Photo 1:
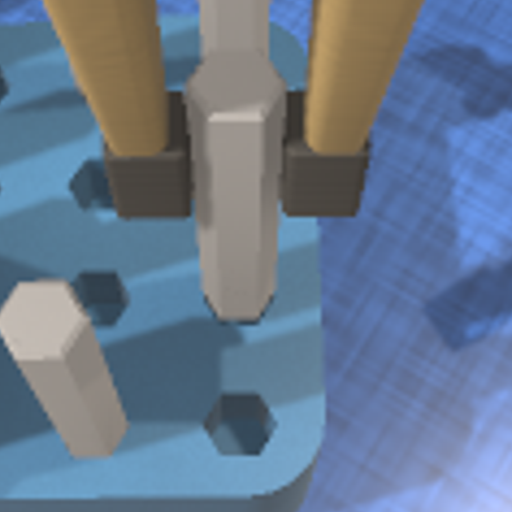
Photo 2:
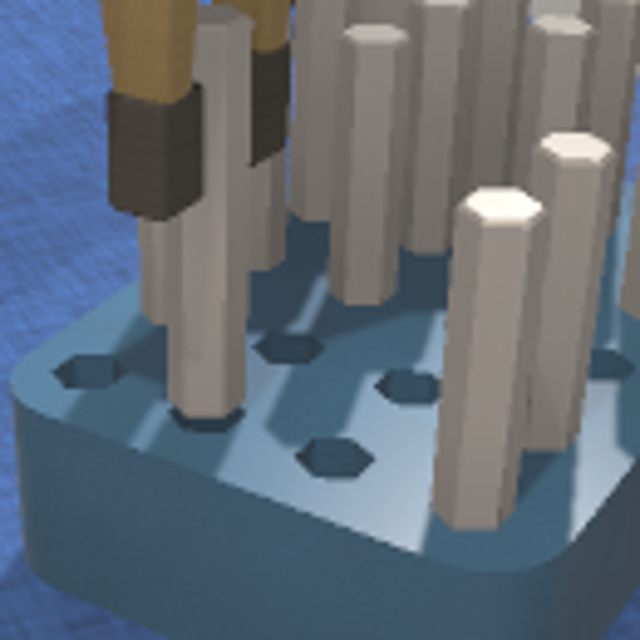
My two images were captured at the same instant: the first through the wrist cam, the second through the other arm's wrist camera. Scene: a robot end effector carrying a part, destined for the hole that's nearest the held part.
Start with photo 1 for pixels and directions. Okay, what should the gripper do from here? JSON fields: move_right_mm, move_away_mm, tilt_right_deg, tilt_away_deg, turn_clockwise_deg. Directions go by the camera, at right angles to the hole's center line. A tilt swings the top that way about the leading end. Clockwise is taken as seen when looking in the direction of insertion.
{"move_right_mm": 0.0, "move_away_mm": 0.0, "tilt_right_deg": 0, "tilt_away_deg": 0, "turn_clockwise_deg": 0}
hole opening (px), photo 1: (238, 296)
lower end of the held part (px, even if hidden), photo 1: (238, 292)
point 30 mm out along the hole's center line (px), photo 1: (237, 192)
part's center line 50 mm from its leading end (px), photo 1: (235, 85)
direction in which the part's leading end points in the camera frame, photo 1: [0.03, 0.24, 0.97]
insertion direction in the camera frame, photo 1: [0.03, 0.24, 0.97]
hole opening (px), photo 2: (207, 413)
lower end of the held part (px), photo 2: (206, 402)
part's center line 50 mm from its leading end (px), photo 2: (207, 20)
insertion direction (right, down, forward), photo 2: [-0.03, 0.81, 0.59]
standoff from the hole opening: 1.7 mm
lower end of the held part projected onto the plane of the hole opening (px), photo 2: (206, 413)
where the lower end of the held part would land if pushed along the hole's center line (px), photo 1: (238, 297)
